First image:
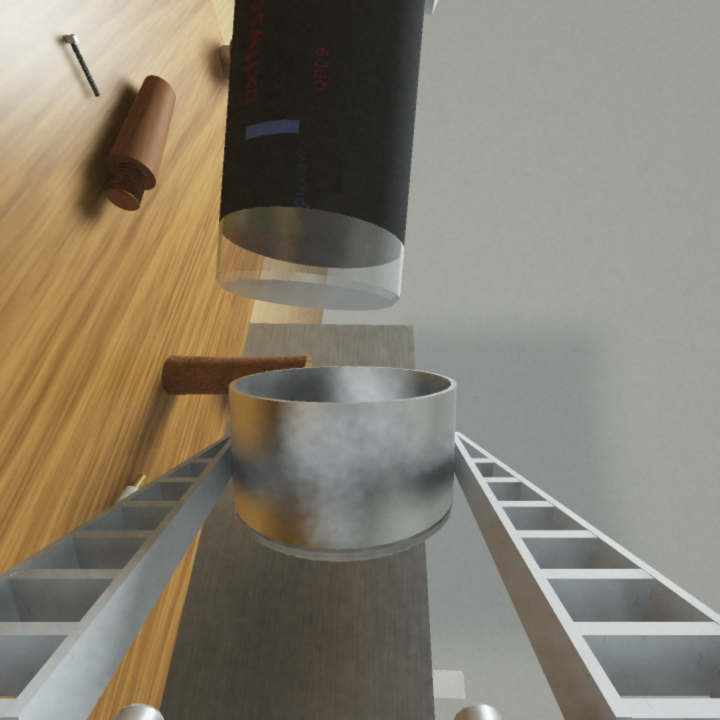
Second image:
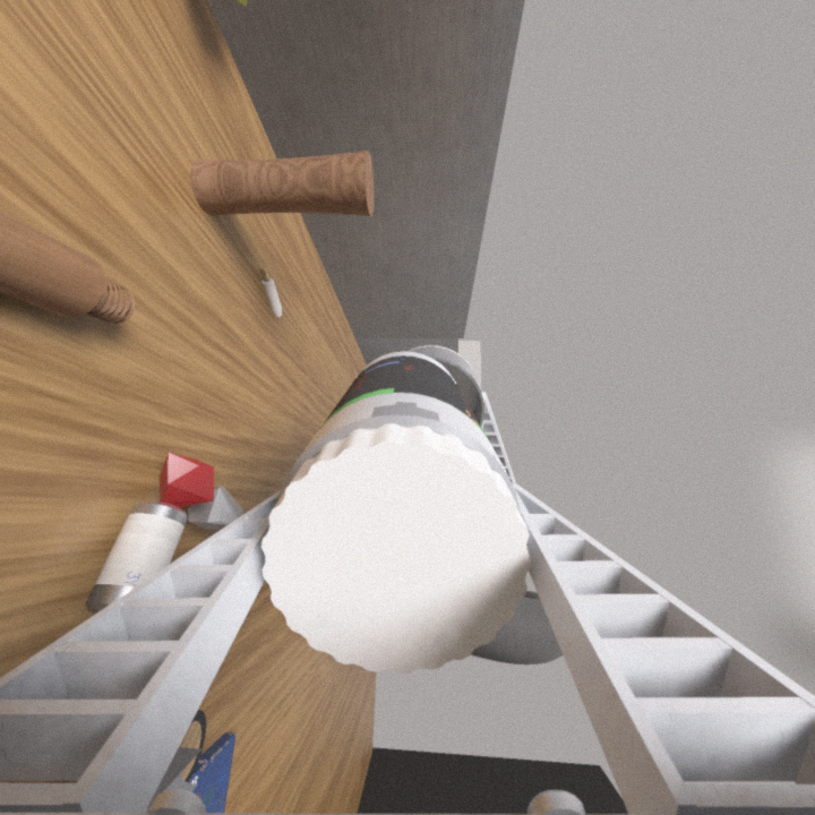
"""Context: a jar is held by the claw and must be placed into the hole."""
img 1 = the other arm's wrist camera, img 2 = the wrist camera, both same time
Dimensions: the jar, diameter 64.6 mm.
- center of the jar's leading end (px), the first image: [310, 298]
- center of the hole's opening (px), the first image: [344, 379]
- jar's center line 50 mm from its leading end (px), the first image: [321, 159]
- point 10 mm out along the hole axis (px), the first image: [344, 349]
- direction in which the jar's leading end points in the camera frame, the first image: [-0.08, 1.00, 0.02]
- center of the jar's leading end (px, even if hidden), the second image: [404, 406]
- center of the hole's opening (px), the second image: [428, 411]
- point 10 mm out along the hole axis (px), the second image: [428, 416]
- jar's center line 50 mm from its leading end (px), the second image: [403, 435]
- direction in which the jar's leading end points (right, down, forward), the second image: [0.01, -0.26, 0.96]
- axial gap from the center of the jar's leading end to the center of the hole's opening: 28 mm
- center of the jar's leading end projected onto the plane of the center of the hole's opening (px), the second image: [408, 392]
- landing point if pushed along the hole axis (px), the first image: [311, 373]
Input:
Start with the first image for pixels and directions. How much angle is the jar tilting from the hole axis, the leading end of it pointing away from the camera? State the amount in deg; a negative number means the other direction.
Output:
-4.0
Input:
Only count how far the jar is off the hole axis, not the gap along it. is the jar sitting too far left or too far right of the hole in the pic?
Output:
too far left
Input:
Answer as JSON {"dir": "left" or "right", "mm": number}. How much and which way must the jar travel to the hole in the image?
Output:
{"dir": "right", "mm": 11}
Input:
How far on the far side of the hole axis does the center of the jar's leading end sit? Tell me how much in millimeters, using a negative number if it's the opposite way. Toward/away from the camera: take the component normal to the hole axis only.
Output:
14
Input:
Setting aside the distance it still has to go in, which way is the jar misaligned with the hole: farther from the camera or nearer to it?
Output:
Farther
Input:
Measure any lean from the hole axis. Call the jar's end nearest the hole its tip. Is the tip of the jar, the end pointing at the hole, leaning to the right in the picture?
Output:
No
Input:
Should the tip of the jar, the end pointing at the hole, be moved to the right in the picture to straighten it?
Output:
Yes
